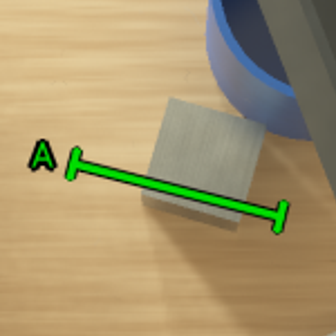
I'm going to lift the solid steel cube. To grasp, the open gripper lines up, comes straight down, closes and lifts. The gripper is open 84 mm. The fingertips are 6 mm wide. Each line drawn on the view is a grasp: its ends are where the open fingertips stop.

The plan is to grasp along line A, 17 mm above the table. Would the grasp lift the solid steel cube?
Yes.
